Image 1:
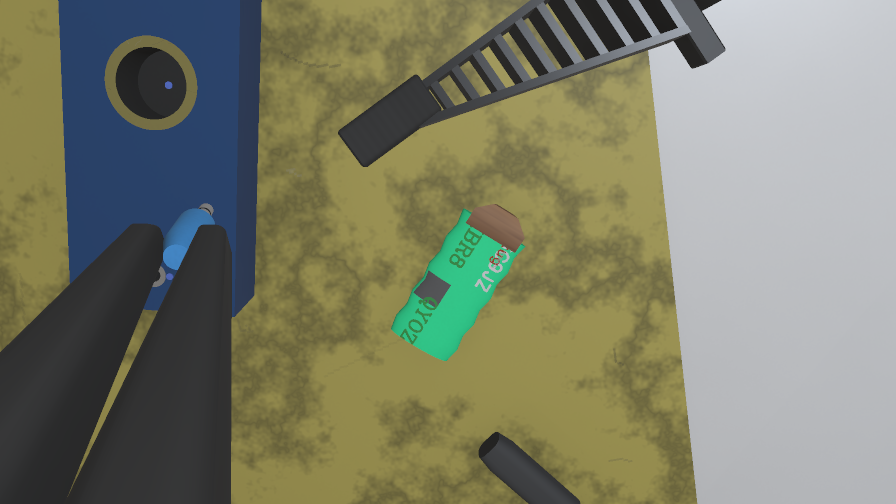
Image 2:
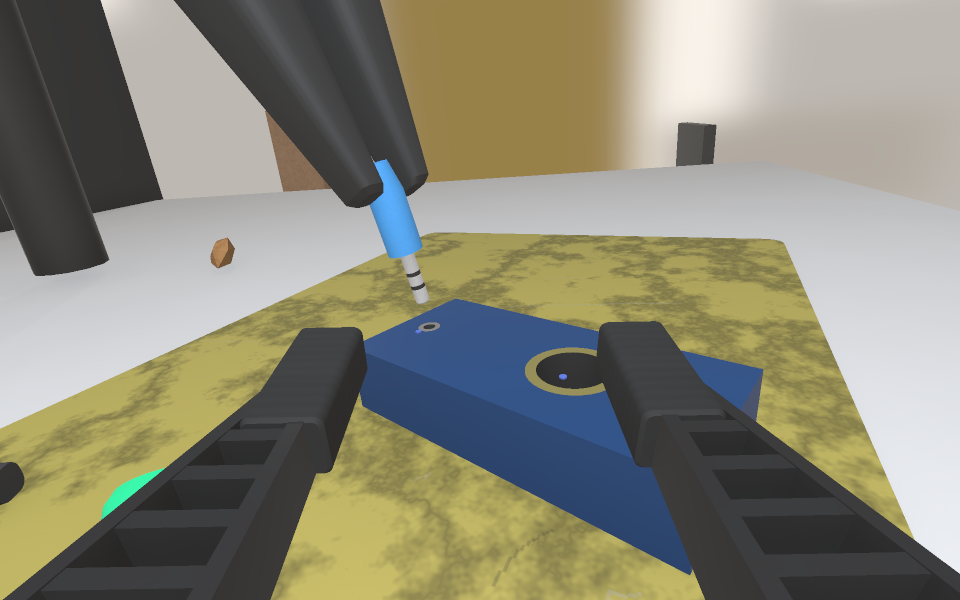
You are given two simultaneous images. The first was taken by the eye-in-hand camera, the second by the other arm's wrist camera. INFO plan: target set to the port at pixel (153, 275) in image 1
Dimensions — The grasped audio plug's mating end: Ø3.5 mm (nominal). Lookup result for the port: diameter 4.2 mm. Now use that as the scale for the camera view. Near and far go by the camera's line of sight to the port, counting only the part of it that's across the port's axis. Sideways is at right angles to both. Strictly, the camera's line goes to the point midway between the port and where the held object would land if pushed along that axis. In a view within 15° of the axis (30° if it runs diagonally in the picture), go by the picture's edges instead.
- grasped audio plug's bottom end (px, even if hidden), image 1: (206, 209)
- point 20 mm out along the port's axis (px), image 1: (121, 295)
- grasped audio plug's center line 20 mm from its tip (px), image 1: (191, 234)
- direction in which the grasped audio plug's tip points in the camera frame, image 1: [-0.16, -0.34, 0.93]
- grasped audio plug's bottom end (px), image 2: (423, 302)
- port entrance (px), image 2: (429, 326)
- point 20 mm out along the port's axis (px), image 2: (421, 269)
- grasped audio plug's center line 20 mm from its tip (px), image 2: (397, 227)
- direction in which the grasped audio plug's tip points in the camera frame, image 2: [0.26, 0.88, 0.39]
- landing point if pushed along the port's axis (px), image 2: (433, 375)
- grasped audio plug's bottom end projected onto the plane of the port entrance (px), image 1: (231, 196)

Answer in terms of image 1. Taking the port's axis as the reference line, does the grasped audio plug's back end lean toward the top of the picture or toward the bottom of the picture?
down

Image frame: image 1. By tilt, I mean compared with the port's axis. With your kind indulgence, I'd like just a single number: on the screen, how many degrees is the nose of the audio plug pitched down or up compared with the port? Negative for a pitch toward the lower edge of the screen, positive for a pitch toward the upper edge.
+10°

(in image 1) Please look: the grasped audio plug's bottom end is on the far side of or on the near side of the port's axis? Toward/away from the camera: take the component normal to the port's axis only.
near side

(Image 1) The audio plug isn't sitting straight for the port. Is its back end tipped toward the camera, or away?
Toward

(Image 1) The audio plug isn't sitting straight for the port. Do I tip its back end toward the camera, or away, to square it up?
Away
